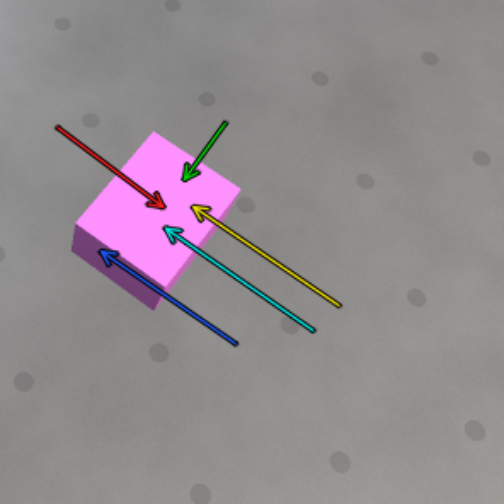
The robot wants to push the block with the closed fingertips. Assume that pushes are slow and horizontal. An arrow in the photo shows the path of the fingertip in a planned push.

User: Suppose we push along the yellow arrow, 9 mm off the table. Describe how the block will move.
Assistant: It slides, and turns counterclockwise by about 20° (seen from above).
